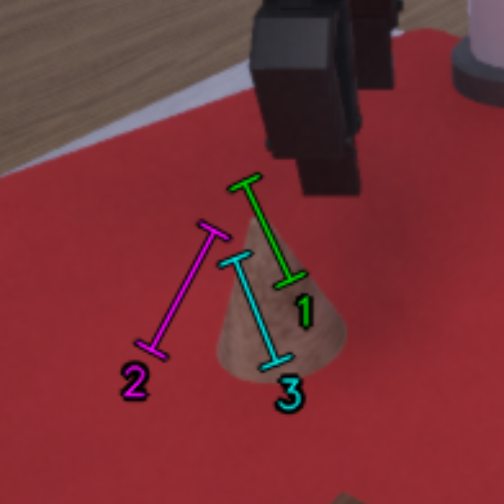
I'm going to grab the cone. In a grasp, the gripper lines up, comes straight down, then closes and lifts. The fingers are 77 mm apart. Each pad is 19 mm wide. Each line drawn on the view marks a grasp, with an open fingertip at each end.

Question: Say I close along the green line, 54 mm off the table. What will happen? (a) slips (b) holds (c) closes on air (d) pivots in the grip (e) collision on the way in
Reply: b
